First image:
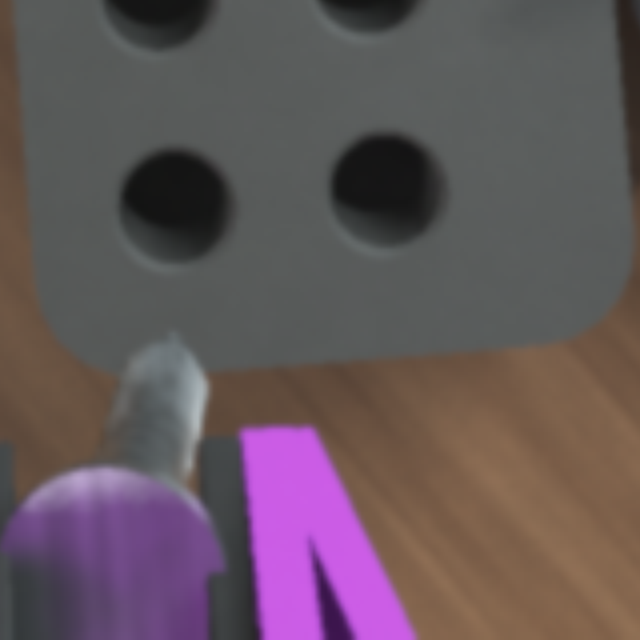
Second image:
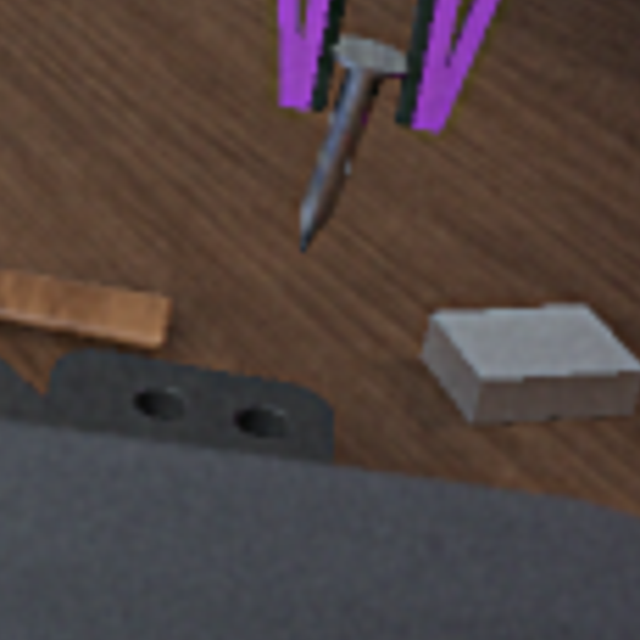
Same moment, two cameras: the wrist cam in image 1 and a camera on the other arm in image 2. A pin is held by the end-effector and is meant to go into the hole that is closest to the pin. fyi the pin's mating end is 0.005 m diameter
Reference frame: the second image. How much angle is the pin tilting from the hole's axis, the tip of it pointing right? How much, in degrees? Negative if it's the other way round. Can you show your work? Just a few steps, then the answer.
Tip at (302, 250)
30 mm back along its center line: (370, 58)
If it were straight, that would be at (338, 56)
The difference has a component of 31.4 px right
At about 7.7 px/mm, that's 31.4 / 7.7 = 4.1 mm
Its back end leans asin(4.1 / 30) = 8° that way, so its tip points left
So: -8
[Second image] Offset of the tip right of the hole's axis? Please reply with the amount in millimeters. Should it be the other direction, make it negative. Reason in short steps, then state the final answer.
Tip at (302, 250), hole at (263, 420)
Gap along the axis ≈ 29.5 mm
Pushed straight in, it lands at (269, 421)
Its miss has a component of 7.0 px right
Scale that way ≈ 6.9 px/mm
Offset = 7.0 / 6.9 = 1.0 mm
So: 1.0
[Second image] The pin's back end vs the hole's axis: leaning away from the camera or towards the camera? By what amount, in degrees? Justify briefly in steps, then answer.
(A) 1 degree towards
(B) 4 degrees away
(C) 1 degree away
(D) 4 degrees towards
If it were straight, the pin would be seen about 61° from end-on
It's seen about 65° from end-on
Its back end leans 65 - 61 = 4° away from the camera, so its tip points towards the camera
So: B
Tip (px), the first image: (175, 339)
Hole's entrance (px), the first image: (174, 210)
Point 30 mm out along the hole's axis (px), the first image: (192, 341)
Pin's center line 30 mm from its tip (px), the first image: (112, 579)
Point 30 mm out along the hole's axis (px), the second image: (295, 246)
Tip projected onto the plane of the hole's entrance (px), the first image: (160, 210)
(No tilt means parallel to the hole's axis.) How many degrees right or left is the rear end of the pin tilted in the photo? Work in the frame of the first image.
8° left.
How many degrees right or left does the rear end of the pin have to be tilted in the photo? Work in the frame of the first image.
8° right.
